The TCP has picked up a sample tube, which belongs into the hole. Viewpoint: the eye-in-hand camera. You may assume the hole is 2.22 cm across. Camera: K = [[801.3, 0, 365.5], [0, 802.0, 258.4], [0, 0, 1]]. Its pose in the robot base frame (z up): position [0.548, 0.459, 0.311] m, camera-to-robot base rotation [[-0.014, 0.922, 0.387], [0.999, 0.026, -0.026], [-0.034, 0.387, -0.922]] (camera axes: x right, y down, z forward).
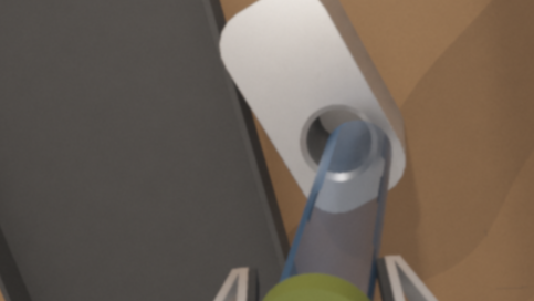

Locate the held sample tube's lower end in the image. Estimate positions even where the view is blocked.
[359, 151]
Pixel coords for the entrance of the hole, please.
[338, 143]
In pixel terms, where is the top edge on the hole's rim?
[338, 110]
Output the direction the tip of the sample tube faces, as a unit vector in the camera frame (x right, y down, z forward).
[0.08, -0.47, 0.88]
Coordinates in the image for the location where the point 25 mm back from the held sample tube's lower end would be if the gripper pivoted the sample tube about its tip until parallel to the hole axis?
[355, 173]
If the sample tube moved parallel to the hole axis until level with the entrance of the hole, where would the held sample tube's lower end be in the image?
[360, 143]
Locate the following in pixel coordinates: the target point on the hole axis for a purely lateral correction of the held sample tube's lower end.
[336, 150]
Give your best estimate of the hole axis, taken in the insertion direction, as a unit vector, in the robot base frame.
[0.00, 0.00, -1.00]
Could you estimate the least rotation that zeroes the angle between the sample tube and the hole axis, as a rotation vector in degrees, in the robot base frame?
[-2, -6, 0]
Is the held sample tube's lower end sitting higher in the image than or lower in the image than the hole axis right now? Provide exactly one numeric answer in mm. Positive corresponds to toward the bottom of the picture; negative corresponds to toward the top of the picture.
0.1
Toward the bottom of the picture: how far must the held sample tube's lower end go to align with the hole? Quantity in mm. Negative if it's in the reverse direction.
-0.1
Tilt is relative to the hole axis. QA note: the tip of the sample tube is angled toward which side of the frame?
Right
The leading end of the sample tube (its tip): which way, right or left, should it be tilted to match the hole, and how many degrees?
Left, 2°
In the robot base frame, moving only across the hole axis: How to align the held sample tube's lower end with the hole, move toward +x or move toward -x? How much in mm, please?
0.0 mm
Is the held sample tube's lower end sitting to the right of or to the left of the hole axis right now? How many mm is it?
7.3 mm right
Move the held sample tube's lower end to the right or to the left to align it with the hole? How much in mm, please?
7.3 mm left
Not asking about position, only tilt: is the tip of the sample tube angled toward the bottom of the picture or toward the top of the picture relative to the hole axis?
Up
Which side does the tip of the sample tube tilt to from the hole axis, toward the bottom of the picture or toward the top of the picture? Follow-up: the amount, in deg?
6° up
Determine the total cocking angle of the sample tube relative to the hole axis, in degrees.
6
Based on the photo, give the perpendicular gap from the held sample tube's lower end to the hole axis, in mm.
7.3
